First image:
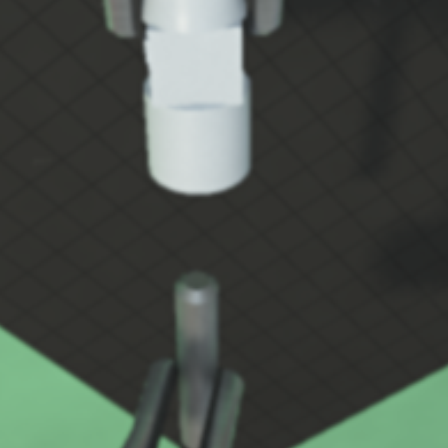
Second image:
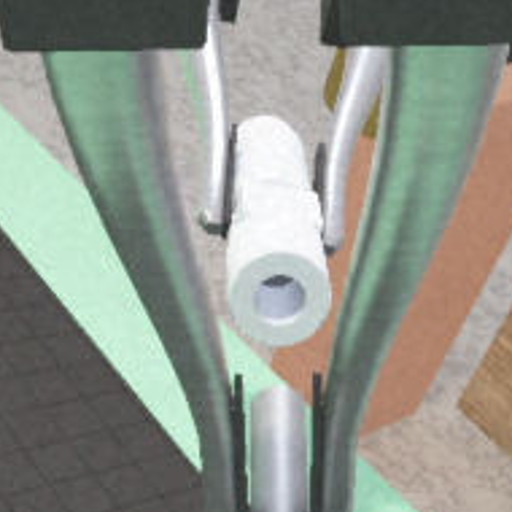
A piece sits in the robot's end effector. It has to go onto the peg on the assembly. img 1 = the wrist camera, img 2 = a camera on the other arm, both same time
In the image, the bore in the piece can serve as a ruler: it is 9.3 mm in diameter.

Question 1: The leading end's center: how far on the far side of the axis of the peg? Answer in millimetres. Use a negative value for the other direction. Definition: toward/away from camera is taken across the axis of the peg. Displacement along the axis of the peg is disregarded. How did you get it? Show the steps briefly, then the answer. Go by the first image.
The first image: leading end at [199, 165], peg at [196, 281]
The second image: leading end at [279, 300], peg at [277, 400]
Let g be the gap along the axis, d the offset away from the first image's camera, and s the offset to the right in the first image
s ≈ 0.9 mm
In the first image it looks 20.5 mm out along the axis: 0.68 g + 0.74 d = 20.5
In the second image it looks 16.9 mm out along the axis: 0.63 g - 0.75 d - 0.17 s = 16.9
Solving: g = 28.7 mm, d = 1.4 mm
Answer: +1.4
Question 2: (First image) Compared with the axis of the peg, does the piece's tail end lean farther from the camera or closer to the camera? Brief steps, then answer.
If it were straight, the piece would be seen about 50° from end-on
It's seen about 57° from end-on
Its tail end leans 57 - 50 = 7° farther from the camera, so its leading end points closer to the camera
Answer: farther
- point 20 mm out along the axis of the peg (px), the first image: [195, 207]
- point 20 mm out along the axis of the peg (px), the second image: [277, 322]
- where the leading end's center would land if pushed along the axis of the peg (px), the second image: [281, 408]
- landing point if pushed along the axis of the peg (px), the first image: [201, 275]
